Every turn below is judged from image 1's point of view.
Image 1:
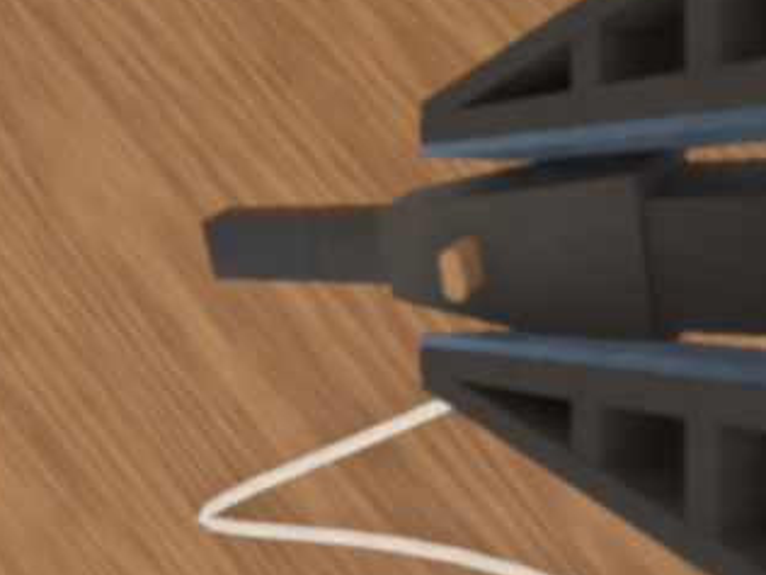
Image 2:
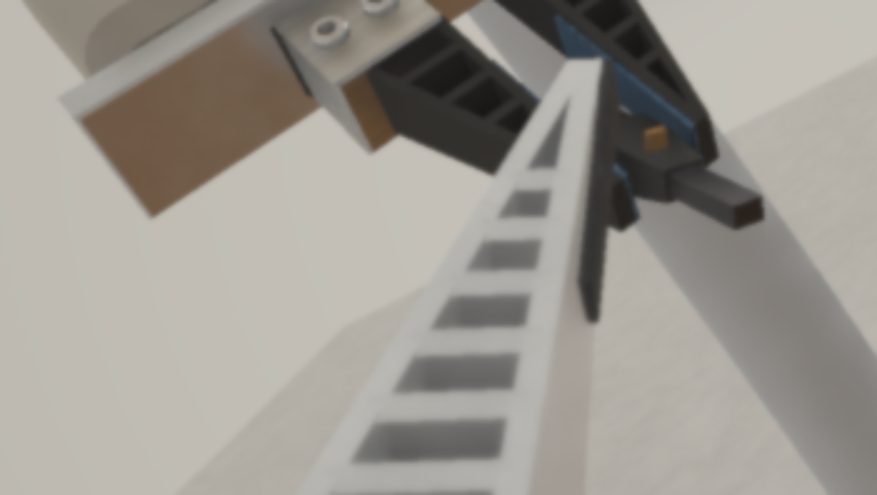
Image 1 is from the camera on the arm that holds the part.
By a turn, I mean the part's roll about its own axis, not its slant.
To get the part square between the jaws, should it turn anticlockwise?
no

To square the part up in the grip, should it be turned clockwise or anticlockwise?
clockwise

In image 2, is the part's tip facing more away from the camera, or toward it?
toward
